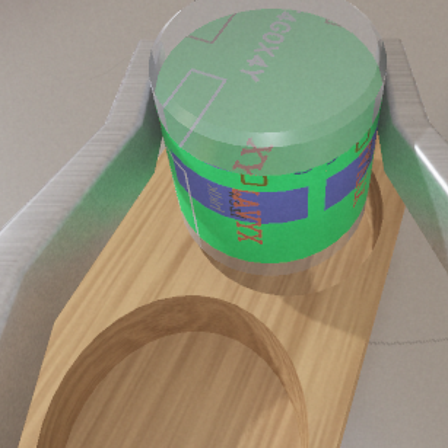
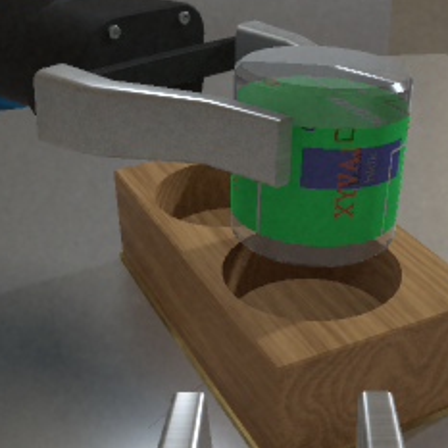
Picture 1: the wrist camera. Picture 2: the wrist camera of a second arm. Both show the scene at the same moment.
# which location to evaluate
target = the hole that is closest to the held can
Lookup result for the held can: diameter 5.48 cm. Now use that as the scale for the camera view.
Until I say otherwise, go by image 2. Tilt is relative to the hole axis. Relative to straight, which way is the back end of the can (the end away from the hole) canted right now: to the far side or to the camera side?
Far side

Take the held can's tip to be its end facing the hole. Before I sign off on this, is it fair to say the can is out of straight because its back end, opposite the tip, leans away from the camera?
Yes

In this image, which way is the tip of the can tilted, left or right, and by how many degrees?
Left, 2 degrees

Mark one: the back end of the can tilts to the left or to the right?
right

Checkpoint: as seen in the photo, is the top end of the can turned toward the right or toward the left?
right

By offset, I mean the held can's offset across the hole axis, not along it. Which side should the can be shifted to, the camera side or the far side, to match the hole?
The camera side, 5.8 mm.
